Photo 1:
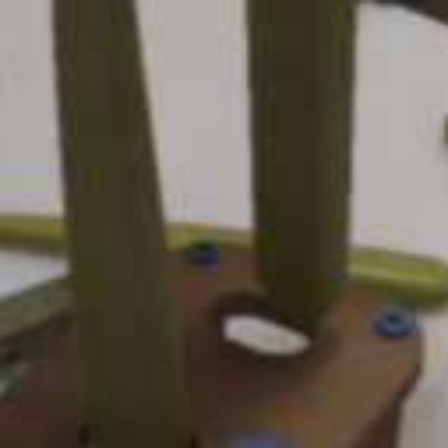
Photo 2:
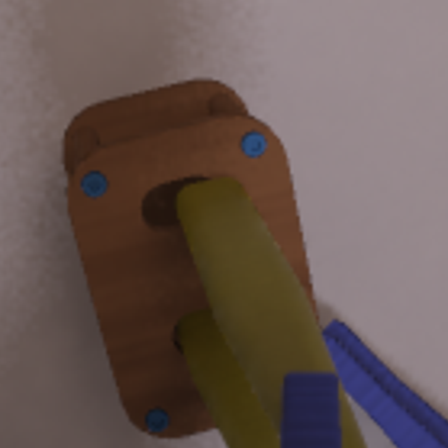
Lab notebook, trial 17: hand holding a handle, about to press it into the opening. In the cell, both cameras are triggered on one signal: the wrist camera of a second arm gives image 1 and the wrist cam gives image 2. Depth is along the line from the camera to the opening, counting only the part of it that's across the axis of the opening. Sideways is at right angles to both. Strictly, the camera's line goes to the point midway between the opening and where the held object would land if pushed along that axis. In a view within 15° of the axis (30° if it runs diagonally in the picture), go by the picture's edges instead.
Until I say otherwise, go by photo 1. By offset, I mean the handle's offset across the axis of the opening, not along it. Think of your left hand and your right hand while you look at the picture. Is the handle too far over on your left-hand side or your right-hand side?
It's too far over on the right-hand side.
